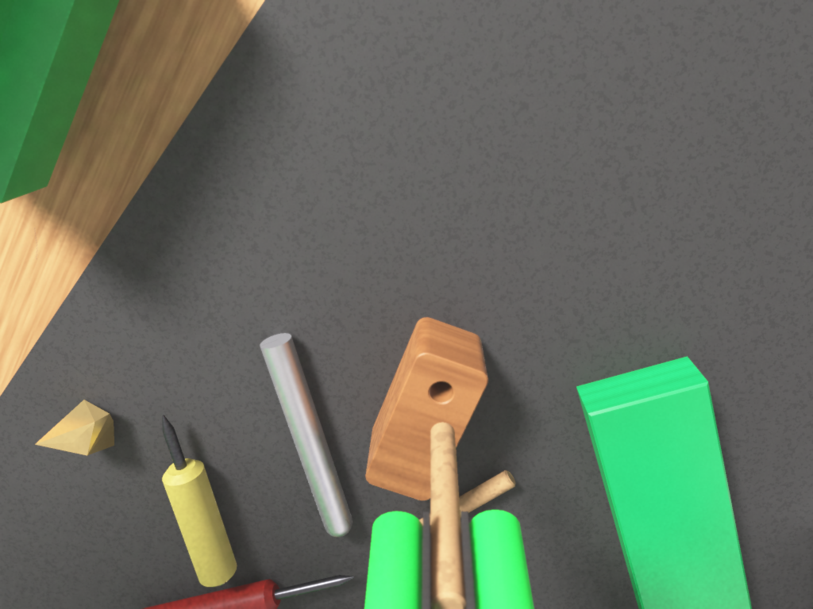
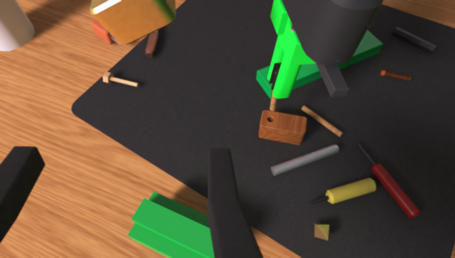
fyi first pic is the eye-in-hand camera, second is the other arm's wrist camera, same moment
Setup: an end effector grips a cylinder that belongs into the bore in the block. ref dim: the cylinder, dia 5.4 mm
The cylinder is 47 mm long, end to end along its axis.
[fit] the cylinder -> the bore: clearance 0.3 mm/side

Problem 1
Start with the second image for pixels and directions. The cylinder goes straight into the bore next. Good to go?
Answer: Yes. It's lined up and straight, so push it straight in.
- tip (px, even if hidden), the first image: (442, 431)
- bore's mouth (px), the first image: (441, 392)
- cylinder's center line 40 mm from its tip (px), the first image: (447, 570)
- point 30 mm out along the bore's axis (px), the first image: (444, 468)
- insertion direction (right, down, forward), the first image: [0.04, -0.38, 0.92]
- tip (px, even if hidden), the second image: (272, 108)
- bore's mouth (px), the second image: (270, 119)
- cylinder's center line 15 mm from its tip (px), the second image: (274, 98)
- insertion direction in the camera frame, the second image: [0.02, 0.53, 0.85]
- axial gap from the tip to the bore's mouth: 16.3 mm
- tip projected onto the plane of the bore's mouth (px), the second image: (270, 119)
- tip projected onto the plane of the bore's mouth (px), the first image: (441, 393)
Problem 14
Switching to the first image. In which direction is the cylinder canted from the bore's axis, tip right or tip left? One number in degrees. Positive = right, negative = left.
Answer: 0
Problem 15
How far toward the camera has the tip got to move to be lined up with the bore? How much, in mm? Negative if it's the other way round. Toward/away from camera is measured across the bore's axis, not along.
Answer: 0.2
